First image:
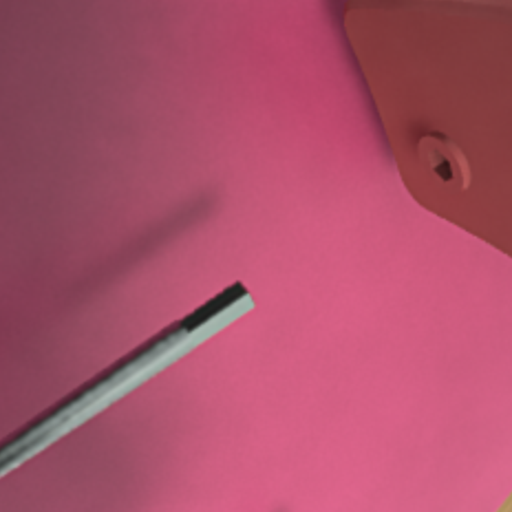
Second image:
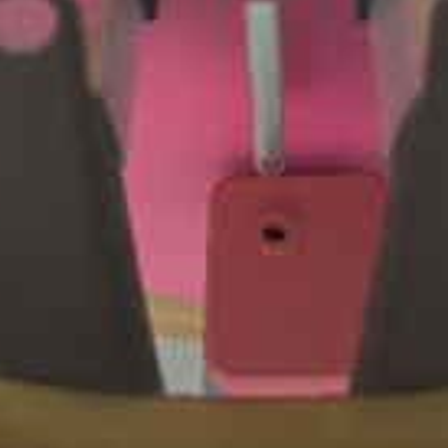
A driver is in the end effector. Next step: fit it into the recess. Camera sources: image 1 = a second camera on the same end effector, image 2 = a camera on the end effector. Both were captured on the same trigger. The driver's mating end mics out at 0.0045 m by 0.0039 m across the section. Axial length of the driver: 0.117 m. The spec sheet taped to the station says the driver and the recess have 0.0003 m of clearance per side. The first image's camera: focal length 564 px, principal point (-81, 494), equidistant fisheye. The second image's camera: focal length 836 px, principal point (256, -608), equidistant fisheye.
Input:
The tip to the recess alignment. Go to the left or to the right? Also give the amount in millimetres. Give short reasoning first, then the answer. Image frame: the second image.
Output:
Tip at (270, 167), recess at (275, 232)
Gap along the axis ≈ 37.1 mm
Pushed straight in, it lands at (268, 225)
Its miss has a component of 7.5 px to the left
Scale that way ≈ 5.43 px/mm
Offset = 7.5 / 5.43 = 1.4 mm
Final answer: Right, 1.4 mm

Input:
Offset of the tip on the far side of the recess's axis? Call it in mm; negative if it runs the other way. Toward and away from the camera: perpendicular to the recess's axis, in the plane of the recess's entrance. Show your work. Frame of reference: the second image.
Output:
The second image: tip at (270, 167), recess at (275, 232)
The first image: tip at (246, 292), recess at (440, 165)
Let g be the gap along the axis, d the offset away from the second image's camera, and s the offset to the right in the second image
s ≈ -1.4 mm
In the second image it looks 11.5 mm out along the axis: 0.27 g + 0.96 d + 0.01 s = 11.5
In the first image it looks 31.1 mm out along the axis: 0.8 g + 0.47 d - 0.37 s = 31.1
Solving: g = 37.4 mm, d = 1.5 mm
Final answer: 1.5

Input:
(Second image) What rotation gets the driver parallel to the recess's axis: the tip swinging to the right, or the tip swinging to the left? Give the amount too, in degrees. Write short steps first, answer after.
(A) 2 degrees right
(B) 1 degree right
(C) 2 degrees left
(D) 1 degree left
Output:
Tip at (270, 167)
50 mm back along its center line: (263, 27)
If it were straight, that would be at (275, 26)
The difference has a component of 11.9 px to the left
At about 9.0 px/mm, that's 11.9 / 9.0 = 1.3 mm
Its back end leans asin(1.3 / 50) = 1° that way, so its tip points to the right
Final answer: D
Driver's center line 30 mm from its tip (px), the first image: (64, 416)
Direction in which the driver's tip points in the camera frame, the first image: [0.74, -0.50, -0.45]
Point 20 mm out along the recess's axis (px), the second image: (277, 205)
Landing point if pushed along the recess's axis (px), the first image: (434, 170)
